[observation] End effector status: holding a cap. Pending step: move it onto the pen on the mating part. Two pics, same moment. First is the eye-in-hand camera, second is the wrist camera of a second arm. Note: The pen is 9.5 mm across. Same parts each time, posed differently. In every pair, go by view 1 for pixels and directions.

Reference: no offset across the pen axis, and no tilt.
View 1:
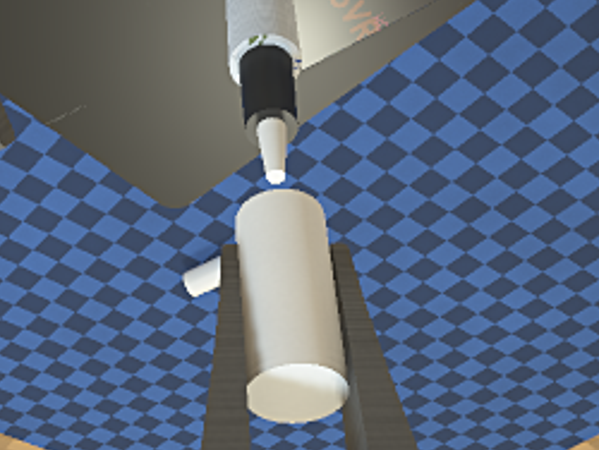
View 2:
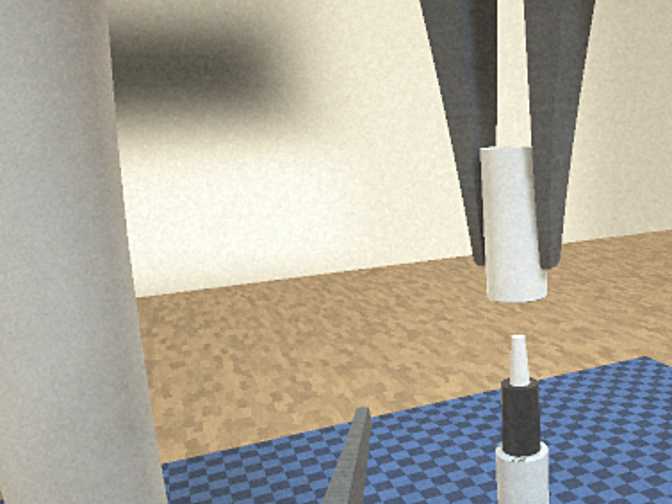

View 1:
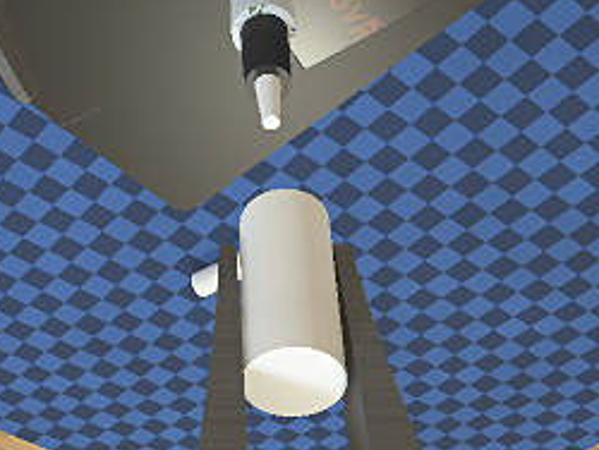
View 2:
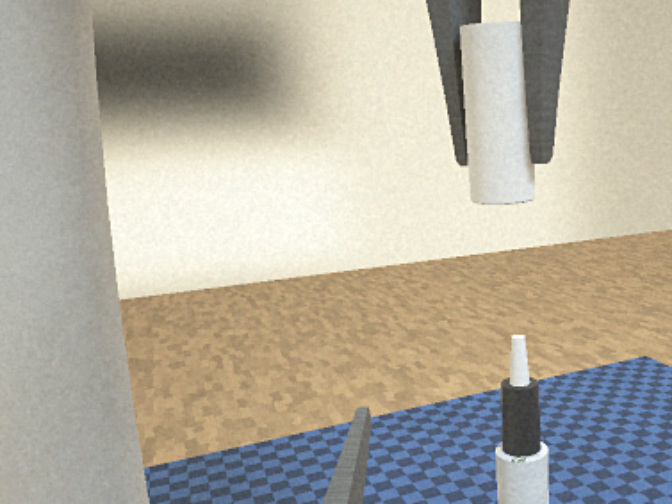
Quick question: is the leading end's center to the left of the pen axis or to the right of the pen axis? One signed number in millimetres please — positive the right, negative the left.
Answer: 0.9
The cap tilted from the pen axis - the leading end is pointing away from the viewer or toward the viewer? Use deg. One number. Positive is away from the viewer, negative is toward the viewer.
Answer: 3
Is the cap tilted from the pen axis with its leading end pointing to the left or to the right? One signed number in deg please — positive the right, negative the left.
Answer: 1
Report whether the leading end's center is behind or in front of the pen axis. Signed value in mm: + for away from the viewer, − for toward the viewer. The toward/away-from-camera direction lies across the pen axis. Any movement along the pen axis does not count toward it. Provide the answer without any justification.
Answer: -4.8
